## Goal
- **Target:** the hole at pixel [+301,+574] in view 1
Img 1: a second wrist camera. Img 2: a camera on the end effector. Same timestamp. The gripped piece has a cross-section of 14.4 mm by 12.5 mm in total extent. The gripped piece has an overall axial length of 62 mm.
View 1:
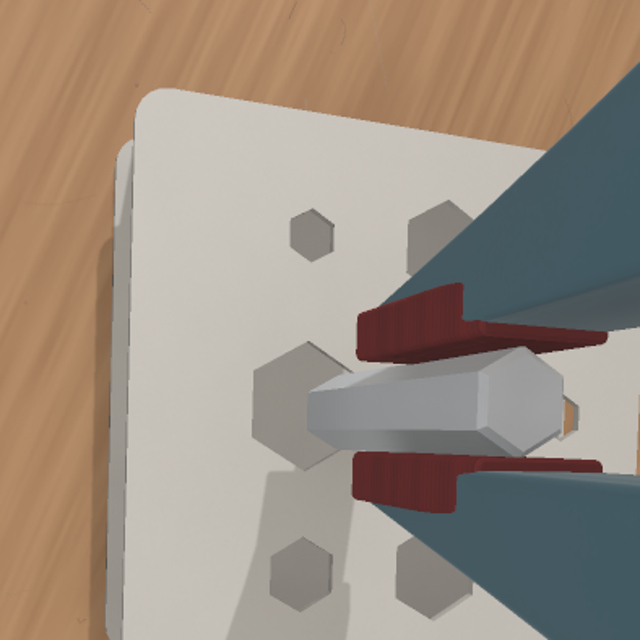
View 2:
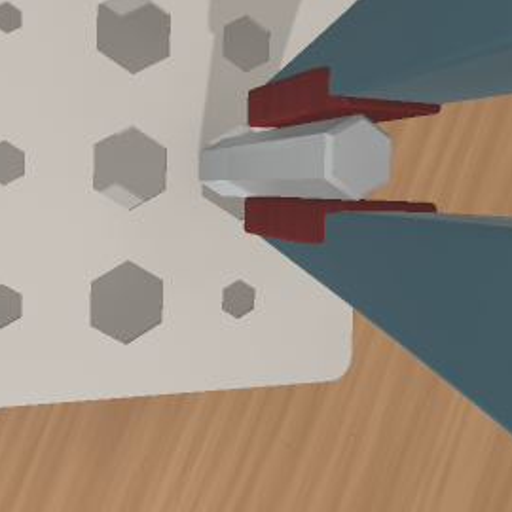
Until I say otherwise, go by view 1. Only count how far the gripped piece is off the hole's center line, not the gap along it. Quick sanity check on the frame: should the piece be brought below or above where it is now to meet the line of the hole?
Below
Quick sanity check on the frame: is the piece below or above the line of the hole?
Above
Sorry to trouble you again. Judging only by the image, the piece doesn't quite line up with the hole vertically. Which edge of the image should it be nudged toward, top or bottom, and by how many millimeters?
Bottom, 32.3 mm
